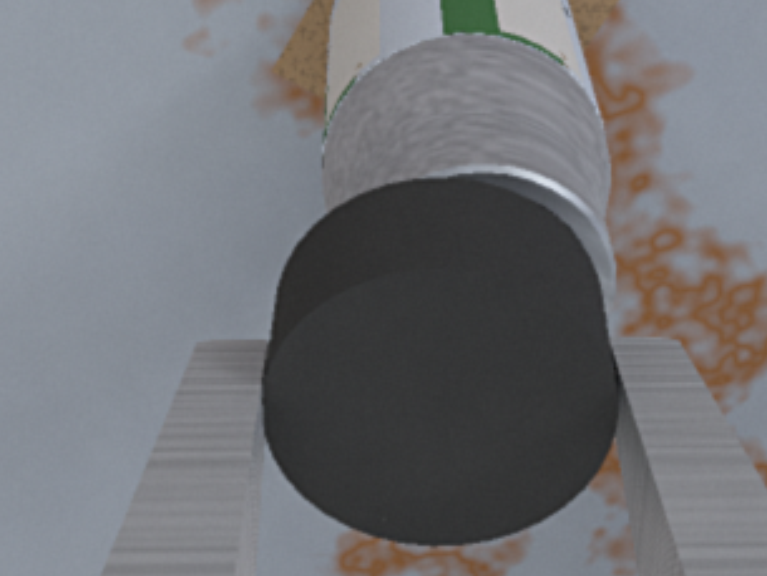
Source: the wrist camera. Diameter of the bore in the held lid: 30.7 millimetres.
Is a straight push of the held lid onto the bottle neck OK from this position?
Not yet. Tilt the held lid's tail end 2° right and 3° towards the camera, pivoting on its leading end. Shift the held lid 4.3 mm right. Then push it straight on.
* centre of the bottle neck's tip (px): (478, 291)
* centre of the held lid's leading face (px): (439, 317)
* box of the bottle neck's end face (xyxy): [346, 173, 611, 399]
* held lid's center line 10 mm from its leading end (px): (439, 377)
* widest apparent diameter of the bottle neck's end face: 267 px
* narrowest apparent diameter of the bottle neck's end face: 226 px
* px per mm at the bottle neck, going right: 9.5
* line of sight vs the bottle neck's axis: 32°
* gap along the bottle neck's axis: 5.0 mm
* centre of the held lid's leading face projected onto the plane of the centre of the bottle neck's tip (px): (437, 292)
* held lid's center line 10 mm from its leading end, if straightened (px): (442, 372)
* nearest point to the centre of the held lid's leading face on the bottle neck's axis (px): (481, 316)
